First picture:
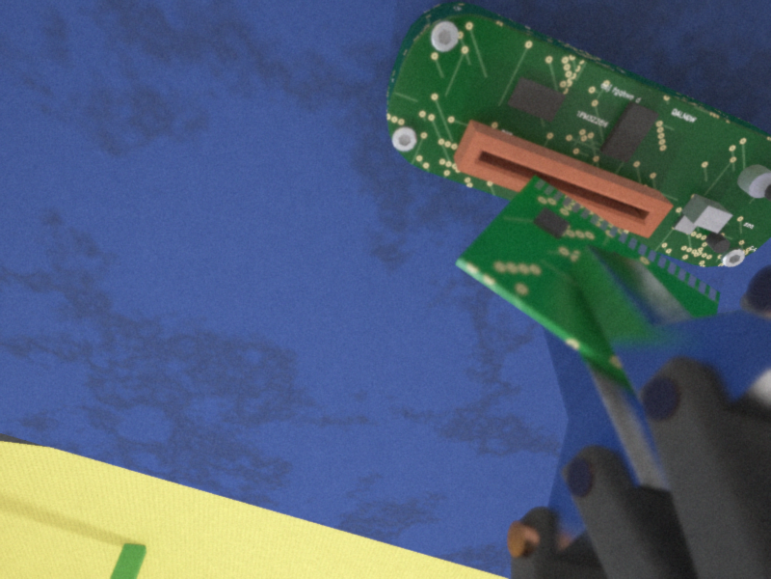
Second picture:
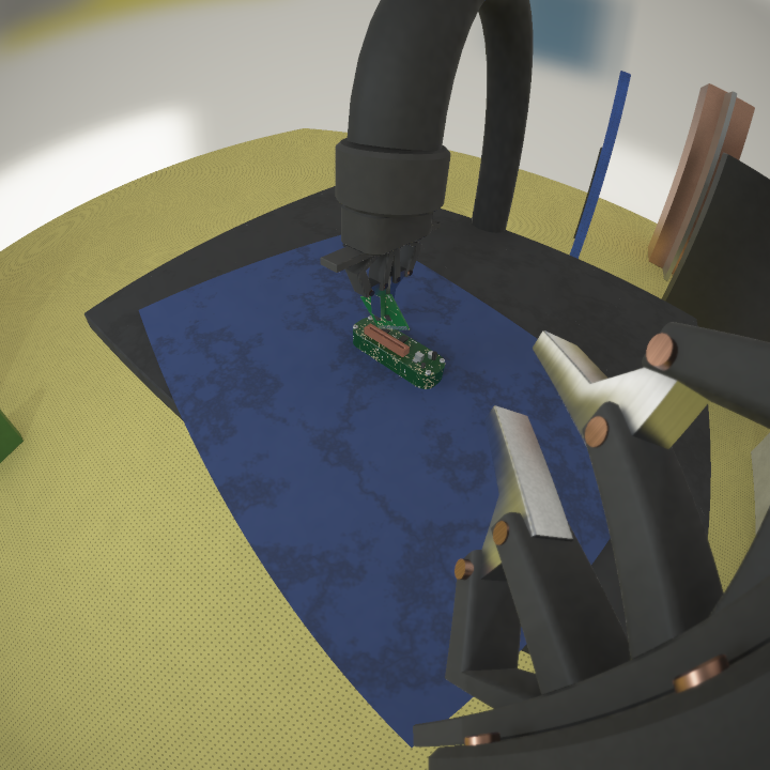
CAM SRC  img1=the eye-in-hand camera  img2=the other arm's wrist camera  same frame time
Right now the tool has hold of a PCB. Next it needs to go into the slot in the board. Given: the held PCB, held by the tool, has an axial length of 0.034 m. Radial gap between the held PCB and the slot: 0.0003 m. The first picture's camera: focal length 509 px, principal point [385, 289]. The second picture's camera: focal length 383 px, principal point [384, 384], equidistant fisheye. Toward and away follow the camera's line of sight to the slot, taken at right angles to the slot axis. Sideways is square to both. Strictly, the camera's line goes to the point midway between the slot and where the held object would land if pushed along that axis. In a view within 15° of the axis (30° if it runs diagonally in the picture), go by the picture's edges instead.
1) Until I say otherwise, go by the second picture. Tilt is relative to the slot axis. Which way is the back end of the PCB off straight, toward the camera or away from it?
Away from the camera, by 10°.
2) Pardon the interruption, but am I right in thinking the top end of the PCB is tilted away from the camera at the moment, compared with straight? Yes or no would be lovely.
Yes
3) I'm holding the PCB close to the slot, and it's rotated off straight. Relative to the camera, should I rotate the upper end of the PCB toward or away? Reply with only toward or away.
toward
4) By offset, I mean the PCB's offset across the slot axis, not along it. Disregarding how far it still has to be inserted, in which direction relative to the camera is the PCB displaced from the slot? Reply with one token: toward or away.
toward
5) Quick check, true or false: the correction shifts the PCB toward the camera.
False
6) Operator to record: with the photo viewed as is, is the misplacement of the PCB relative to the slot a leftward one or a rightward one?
Rightward
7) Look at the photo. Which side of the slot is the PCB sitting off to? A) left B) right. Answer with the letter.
B
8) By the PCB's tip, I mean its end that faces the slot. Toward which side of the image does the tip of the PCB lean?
Right
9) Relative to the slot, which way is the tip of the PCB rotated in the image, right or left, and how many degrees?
Right, 31 degrees
